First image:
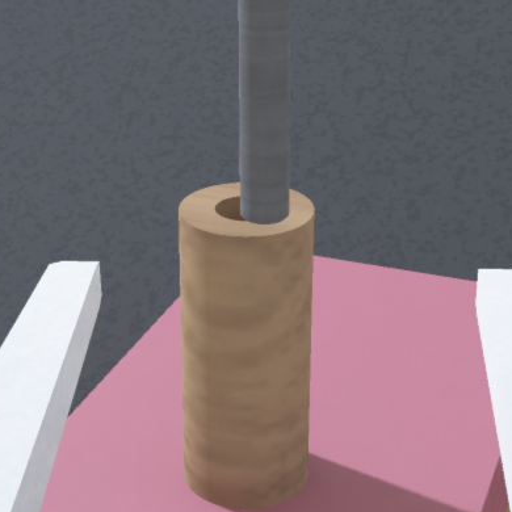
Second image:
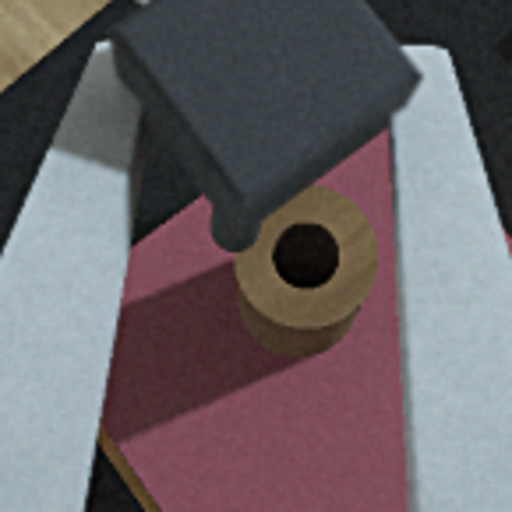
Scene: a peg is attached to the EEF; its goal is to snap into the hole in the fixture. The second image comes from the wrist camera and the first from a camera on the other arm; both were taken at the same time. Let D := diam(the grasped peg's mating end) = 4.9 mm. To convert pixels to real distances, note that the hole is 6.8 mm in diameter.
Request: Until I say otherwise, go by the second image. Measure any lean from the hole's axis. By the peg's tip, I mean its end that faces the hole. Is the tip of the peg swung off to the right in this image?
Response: No.

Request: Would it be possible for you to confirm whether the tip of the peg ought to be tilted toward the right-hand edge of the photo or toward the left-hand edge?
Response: It ought to be tilted toward the right-hand edge.

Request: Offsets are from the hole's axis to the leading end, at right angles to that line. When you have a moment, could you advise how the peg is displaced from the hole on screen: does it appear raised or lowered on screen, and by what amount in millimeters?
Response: Raised, 2.3 mm

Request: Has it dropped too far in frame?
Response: No

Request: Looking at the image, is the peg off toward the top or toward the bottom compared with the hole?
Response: It's off toward the top of the image.

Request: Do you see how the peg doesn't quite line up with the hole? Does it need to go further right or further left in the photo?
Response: It needs to go further right.

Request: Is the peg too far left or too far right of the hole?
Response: left
